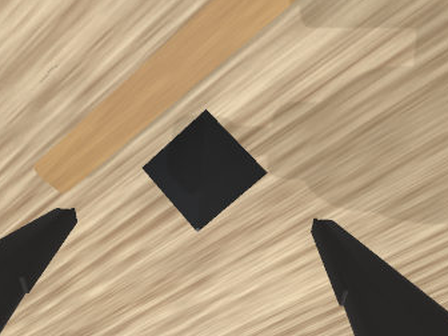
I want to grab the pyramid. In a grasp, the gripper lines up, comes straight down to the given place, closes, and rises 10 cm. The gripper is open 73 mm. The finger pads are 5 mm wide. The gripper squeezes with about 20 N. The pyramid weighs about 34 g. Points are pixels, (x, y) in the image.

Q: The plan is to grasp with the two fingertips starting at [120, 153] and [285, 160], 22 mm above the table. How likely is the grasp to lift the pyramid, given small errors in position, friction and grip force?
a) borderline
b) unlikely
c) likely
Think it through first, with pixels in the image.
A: Way in: clear.
The fingers overlap it by 5 mm from their tips.
They meet a corner or a slope.
That's too steep for friction to hold.
Answer: b
